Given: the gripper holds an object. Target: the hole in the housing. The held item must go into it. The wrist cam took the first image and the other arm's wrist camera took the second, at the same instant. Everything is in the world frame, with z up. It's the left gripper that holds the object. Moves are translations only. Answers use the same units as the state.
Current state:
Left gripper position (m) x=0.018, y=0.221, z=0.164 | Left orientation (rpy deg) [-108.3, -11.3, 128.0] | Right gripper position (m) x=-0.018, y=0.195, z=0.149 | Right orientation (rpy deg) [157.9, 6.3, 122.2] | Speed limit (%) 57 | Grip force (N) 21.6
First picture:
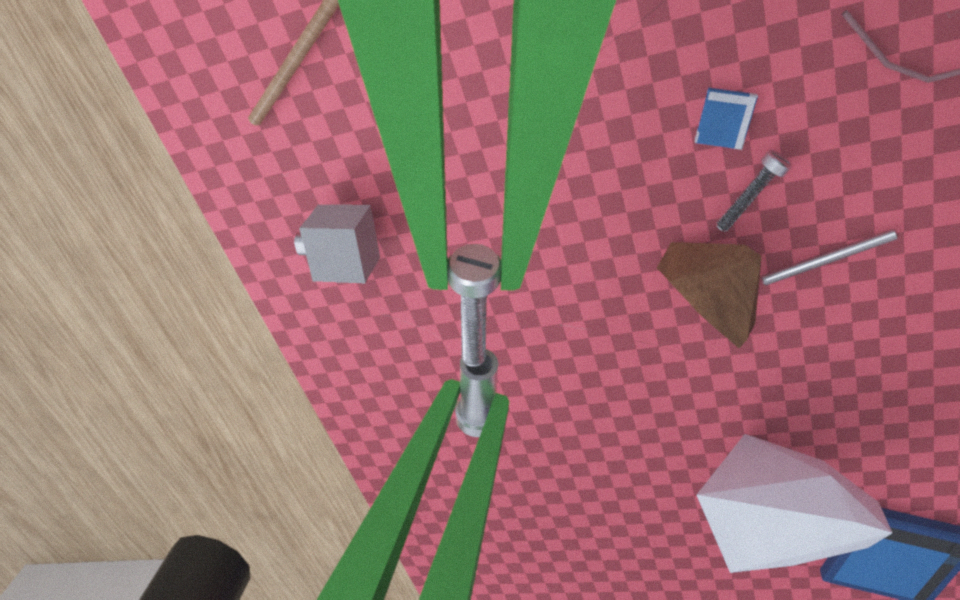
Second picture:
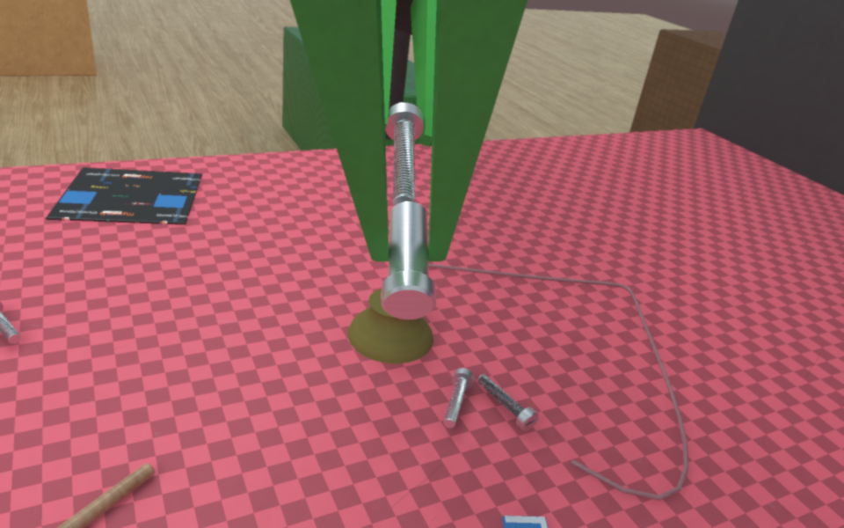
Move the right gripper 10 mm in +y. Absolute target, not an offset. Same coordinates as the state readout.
x=-0.018, y=0.205, z=0.149
